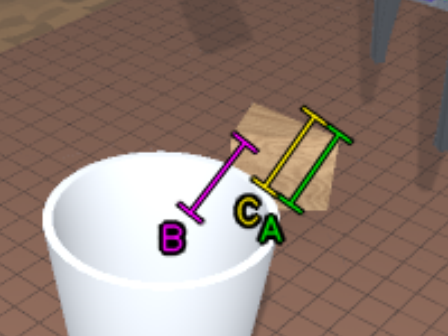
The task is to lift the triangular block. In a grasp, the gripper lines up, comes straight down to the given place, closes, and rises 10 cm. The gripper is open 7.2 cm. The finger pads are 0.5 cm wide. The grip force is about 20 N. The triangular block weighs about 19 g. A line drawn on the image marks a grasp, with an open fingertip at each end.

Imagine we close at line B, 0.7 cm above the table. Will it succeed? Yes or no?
No
